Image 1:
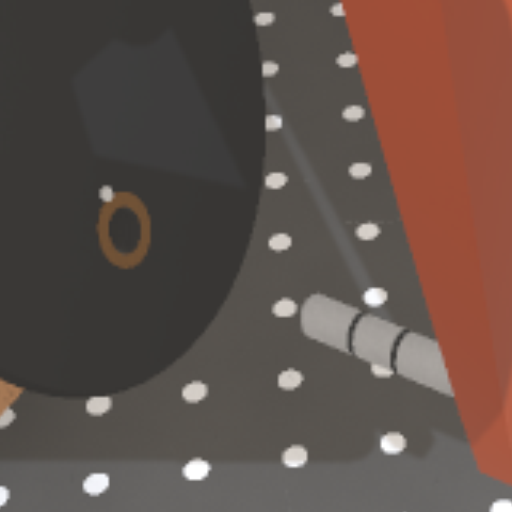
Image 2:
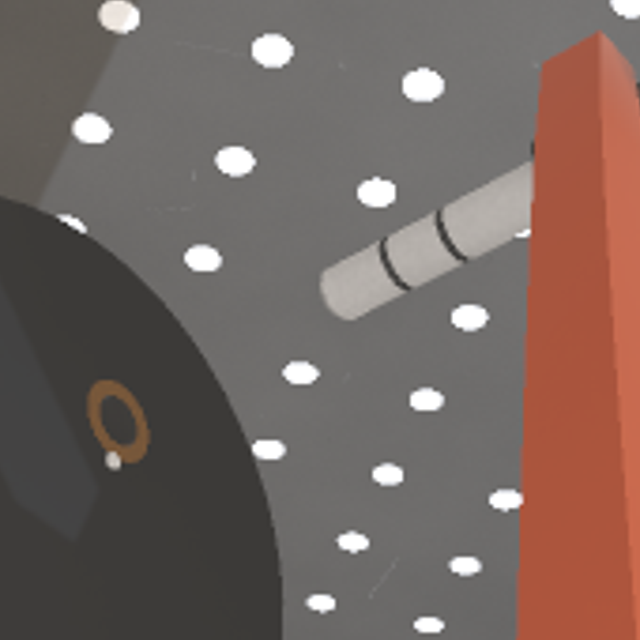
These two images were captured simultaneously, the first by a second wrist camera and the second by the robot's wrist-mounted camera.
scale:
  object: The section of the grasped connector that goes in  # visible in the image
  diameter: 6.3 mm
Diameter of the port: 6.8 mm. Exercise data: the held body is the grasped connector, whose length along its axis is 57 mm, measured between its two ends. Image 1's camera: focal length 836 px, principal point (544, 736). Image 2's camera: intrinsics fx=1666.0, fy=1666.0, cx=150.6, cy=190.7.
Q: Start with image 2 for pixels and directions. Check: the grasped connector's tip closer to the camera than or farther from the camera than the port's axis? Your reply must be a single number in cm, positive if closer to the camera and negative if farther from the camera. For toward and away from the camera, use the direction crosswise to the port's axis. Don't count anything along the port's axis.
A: -0.16
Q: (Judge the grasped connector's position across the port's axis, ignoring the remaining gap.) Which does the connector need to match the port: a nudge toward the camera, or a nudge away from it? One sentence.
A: It needs a nudge toward the camera.
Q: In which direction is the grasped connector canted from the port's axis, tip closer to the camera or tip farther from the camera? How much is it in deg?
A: 1° closer
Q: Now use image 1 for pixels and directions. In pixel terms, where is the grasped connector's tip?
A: (308, 313)
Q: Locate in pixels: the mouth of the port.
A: (125, 230)
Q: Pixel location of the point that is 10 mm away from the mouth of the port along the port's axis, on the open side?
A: (176, 251)
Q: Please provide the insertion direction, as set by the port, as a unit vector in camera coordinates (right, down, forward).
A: [-0.89, -0.42, 0.16]
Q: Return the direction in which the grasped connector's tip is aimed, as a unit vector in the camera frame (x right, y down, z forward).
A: [-0.89, -0.43, 0.15]
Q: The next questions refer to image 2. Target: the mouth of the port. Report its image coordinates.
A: (118, 420)
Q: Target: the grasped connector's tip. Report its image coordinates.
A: (332, 298)
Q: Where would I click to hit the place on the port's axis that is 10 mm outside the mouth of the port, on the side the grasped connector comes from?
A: (178, 390)
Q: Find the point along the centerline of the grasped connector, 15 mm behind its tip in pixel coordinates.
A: (440, 241)
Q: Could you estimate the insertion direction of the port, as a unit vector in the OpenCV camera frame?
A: [-0.73, 0.43, 0.52]
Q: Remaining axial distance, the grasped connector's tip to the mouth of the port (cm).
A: 3.36 cm
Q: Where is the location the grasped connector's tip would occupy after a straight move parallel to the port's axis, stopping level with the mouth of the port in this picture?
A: (119, 406)
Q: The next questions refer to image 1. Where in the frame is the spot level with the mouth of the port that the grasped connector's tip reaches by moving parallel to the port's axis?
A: (132, 242)
